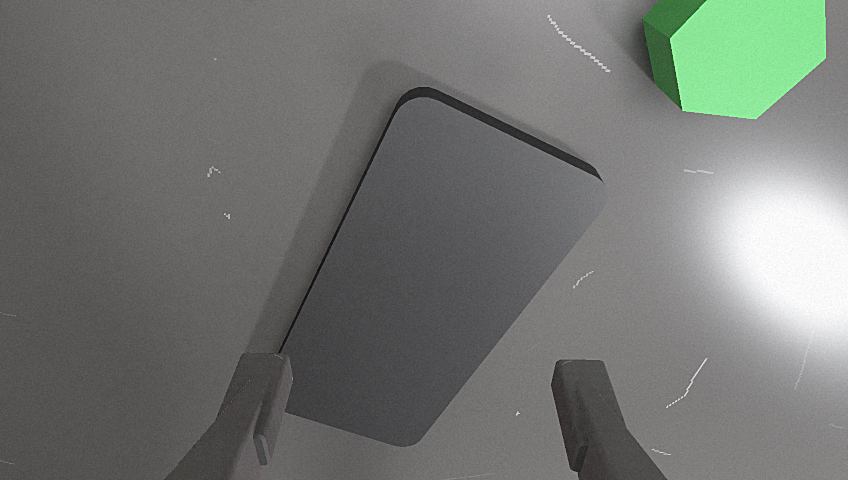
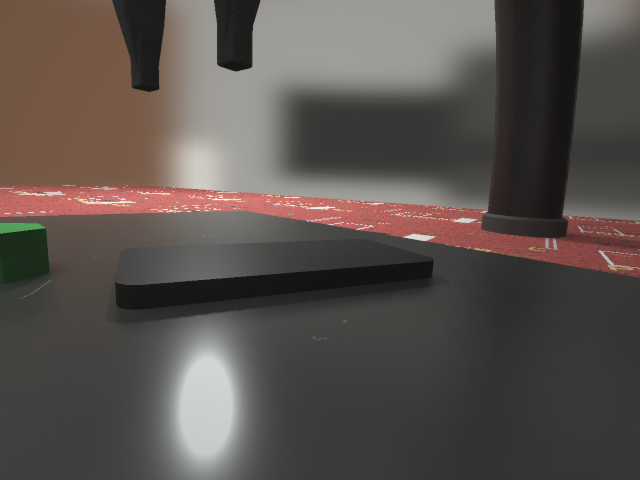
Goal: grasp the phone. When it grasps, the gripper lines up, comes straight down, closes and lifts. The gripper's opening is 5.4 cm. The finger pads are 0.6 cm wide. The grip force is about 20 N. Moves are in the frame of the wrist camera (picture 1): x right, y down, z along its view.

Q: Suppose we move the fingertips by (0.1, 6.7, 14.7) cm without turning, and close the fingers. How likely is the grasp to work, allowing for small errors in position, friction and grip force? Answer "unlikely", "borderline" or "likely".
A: unlikely
